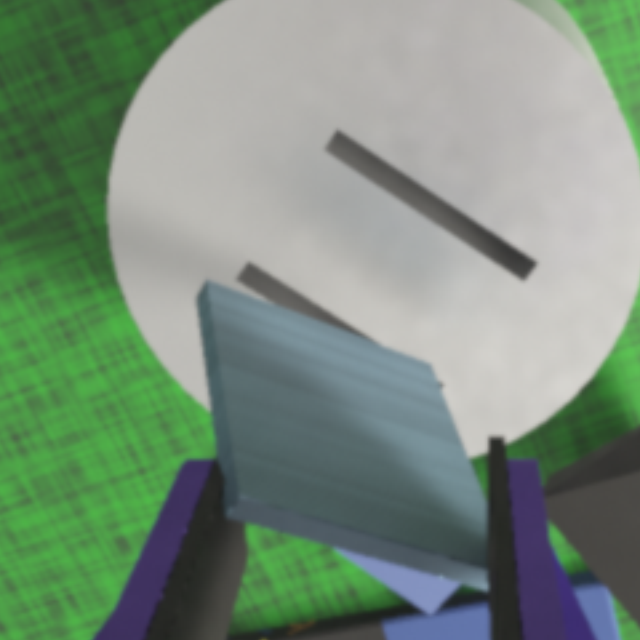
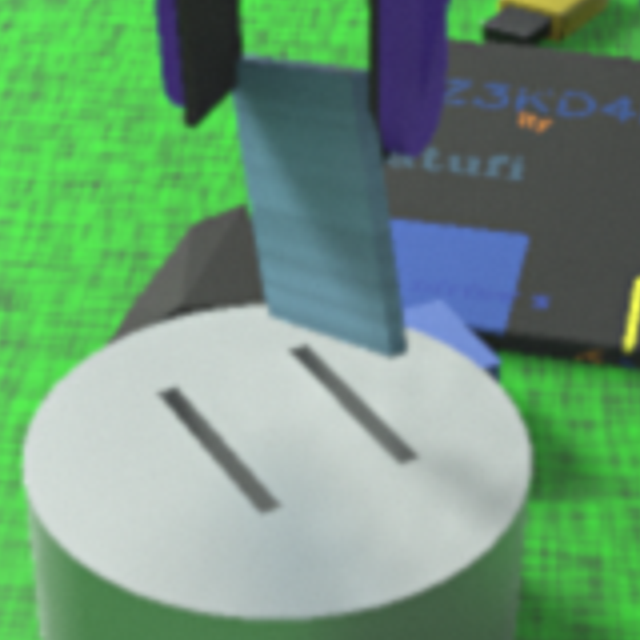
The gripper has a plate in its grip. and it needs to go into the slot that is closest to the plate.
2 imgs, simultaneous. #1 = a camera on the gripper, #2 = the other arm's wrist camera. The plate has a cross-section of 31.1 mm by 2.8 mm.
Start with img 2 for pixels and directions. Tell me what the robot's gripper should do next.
Swing the plate's back end 9.4° right and 16.6° closer to the camera, pivoting on its leading end. Roll it 3.3° clockwise, as seen from its back end. Move the plate 2 mm right and 7 mm farther from the camera. Then slide it straight in.

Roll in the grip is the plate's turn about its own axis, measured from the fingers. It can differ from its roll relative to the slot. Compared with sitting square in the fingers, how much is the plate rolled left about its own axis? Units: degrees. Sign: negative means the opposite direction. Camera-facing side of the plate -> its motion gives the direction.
32.6

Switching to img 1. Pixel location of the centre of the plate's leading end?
(318, 331)

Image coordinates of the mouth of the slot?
(341, 333)

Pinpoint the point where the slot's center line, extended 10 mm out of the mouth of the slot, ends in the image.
(333, 364)

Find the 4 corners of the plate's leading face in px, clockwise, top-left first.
(206, 277), (431, 362), (419, 379), (195, 297)

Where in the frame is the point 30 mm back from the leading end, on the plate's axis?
(364, 497)

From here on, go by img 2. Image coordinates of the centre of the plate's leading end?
(335, 334)

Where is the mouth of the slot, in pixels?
(351, 401)

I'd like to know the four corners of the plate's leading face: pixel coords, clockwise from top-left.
(269, 317), (285, 312), (409, 353), (391, 360)

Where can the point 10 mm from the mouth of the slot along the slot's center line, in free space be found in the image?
(352, 344)

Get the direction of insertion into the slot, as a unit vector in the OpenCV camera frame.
[0.00, 0.79, 0.61]

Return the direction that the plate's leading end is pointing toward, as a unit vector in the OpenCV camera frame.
[0.16, 0.92, 0.35]

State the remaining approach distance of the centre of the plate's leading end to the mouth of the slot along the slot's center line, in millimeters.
17 mm

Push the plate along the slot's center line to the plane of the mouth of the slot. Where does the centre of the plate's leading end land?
(334, 432)

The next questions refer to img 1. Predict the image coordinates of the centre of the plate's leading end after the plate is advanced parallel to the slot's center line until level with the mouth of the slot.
(333, 280)

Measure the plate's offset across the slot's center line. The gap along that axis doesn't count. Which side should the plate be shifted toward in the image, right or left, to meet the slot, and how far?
Right, 3 mm

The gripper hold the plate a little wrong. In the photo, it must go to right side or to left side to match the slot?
Right side
